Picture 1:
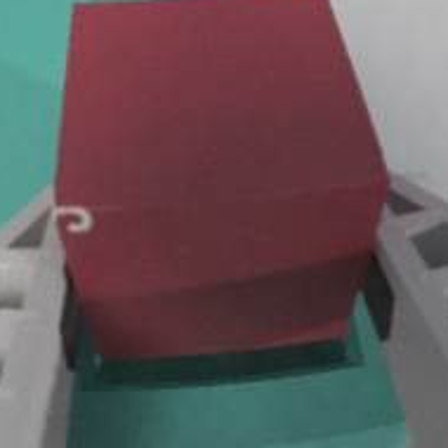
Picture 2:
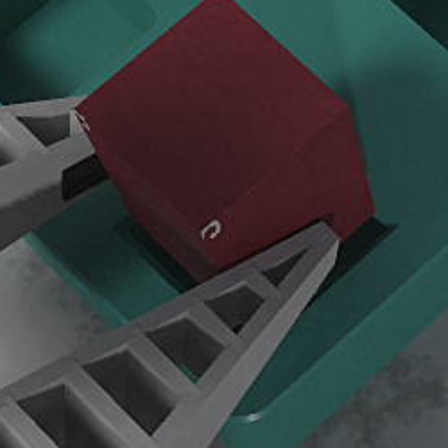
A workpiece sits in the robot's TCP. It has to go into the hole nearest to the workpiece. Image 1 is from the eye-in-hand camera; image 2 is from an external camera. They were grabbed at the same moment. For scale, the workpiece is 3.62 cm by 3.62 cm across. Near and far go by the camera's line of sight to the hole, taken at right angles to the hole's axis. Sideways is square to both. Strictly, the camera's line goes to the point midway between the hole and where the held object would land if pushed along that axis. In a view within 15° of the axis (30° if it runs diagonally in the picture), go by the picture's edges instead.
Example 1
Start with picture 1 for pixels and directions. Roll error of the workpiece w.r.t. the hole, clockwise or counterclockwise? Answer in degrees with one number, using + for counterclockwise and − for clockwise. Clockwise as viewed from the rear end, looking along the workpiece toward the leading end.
0
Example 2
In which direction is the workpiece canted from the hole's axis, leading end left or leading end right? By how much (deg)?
0°
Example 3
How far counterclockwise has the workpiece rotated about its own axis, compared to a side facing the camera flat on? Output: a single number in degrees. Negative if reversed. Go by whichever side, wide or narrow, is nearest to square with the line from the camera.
+4
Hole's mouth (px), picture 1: (213, 274)
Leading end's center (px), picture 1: (213, 257)
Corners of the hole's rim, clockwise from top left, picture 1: (99, 193), (309, 175), (350, 357), (92, 380)
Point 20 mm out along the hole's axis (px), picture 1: (212, 214)
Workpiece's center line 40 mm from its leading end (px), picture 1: (210, 104)
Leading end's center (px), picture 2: (252, 213)
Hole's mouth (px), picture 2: (255, 225)
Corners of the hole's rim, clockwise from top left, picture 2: (125, 227), (263, 109), (387, 224), (248, 348)
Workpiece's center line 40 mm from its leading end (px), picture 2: (214, 117)
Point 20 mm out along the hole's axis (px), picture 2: (238, 181)
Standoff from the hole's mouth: 5.7 mm
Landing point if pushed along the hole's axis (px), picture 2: (257, 225)
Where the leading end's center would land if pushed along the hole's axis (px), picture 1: (214, 272)
